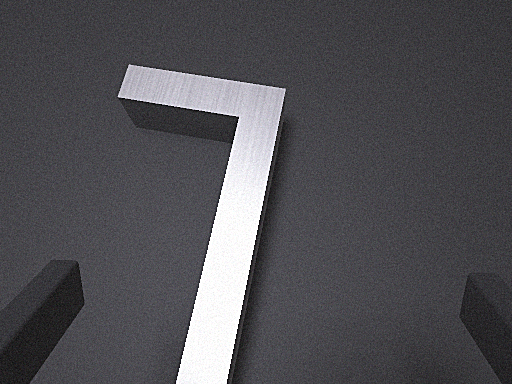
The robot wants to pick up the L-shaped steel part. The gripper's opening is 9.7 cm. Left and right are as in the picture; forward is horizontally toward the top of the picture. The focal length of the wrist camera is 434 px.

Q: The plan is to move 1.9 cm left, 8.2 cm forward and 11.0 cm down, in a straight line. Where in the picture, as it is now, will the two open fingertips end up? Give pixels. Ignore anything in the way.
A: [147, 161] and [320, 165]

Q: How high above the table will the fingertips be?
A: 0.9 cm

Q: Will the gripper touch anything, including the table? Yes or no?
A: No

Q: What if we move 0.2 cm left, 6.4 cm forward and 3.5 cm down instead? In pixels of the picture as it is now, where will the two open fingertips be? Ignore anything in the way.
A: [136, 127] and [390, 131]
